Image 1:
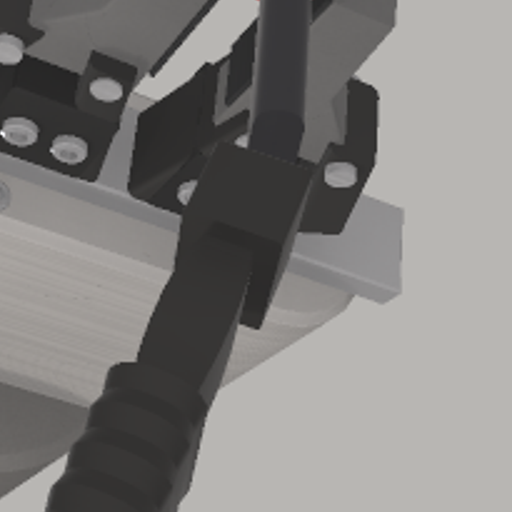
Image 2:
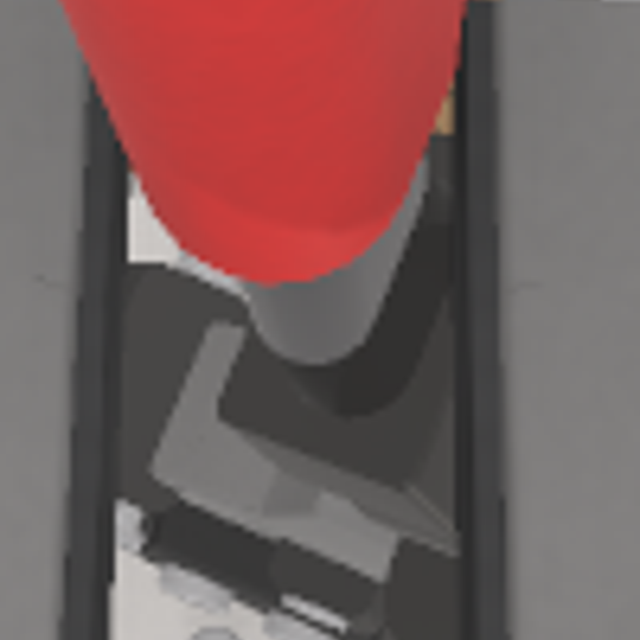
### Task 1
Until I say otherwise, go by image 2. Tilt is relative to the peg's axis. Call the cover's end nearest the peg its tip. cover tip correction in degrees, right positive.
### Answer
14
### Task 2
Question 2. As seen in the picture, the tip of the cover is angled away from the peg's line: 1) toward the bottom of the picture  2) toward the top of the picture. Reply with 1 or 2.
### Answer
2
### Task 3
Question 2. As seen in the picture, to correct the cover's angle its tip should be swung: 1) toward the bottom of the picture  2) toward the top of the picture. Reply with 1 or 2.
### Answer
1
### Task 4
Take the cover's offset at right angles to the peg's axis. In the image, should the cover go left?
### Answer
Yes
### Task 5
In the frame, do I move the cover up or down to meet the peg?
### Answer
up
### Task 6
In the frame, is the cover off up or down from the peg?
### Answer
down
